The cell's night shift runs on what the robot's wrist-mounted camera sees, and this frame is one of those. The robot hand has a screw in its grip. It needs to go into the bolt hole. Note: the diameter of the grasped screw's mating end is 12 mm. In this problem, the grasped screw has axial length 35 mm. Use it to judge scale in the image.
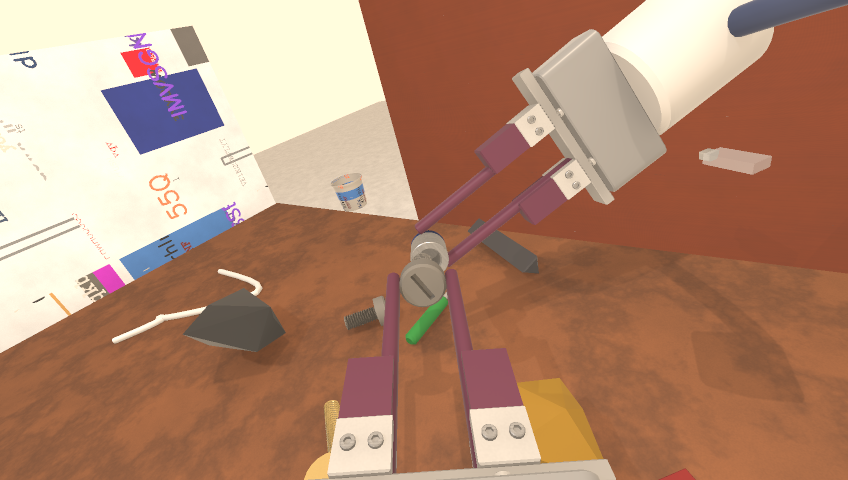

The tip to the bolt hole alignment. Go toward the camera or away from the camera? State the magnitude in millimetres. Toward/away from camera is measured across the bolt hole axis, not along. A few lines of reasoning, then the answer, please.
Tip at [422, 262], bolt hole at [429, 260]
Gap along the axis ≈ 0.3 mm
Pushed straight in, it lands at [422, 262]
Its miss has a component of 1.3 px away from the camera
Scale that way ≈ 1.64 px/mm
Offset = 1.3 / 1.64 = 0.8 mm
Answer: toward, 0.8 mm
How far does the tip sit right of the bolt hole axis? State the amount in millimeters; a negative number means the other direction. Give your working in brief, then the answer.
Tip at [422, 262], bolt hole at [429, 260]
Gap along the axis ≈ 0.3 mm
Pushed straight in, it lands at [422, 262]
Its miss has a component of 7.8 px left
Scale that way ≈ 1.75 px/mm
Offset = 7.8 / 1.75 = 4.5 mm
Answer: -4.5
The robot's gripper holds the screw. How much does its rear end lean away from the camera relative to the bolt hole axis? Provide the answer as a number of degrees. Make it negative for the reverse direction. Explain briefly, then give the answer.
If it were straight, the screw would be seen about 21° from end-on
It's seen about 20° from end-on
Its rear end leans 21 - 20 = 1° toward the camera, so its tip points away from the camera
Answer: -1
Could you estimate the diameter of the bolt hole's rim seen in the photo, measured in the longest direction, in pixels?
22 px
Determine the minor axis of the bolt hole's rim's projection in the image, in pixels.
20 px
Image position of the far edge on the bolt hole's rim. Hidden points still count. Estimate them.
[430, 270]
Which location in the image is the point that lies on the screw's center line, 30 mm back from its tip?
[422, 283]
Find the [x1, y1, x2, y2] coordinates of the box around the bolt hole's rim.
[418, 249, 440, 270]
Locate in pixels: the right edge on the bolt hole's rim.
[440, 259]
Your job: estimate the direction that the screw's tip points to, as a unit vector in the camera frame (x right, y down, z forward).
[-0.01, -0.28, 0.96]
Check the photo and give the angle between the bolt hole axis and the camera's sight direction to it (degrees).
21°
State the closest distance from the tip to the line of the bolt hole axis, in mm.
4.5 mm
